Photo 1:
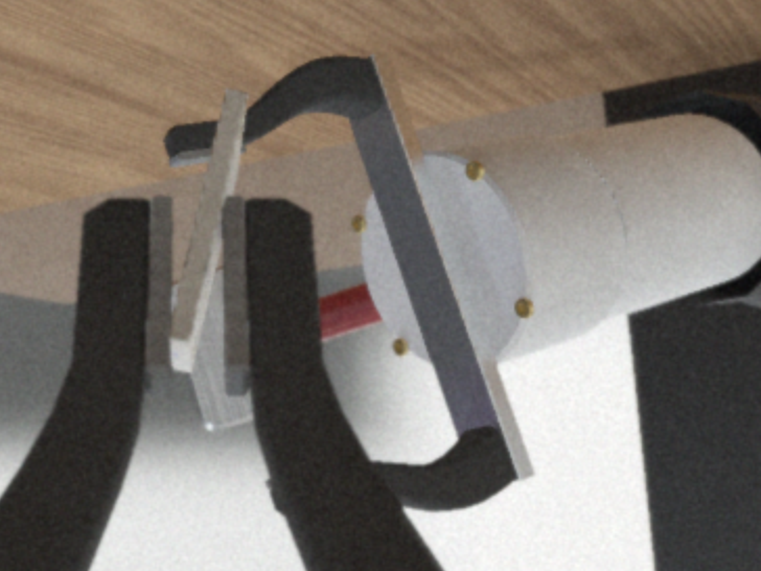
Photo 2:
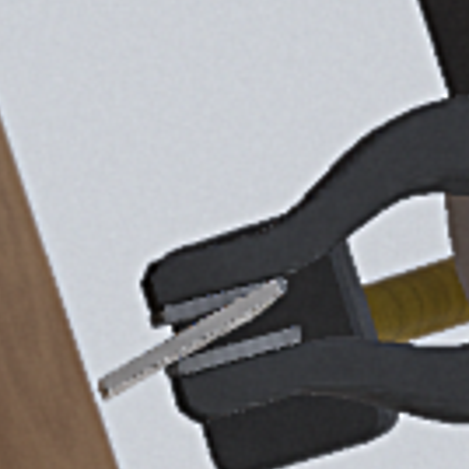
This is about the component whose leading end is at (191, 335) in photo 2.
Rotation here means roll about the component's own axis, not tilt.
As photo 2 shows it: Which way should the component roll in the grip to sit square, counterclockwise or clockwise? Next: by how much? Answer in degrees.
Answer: clockwise, 13.1 deg
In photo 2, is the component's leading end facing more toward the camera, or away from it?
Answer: toward
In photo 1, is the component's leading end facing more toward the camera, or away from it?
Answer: away
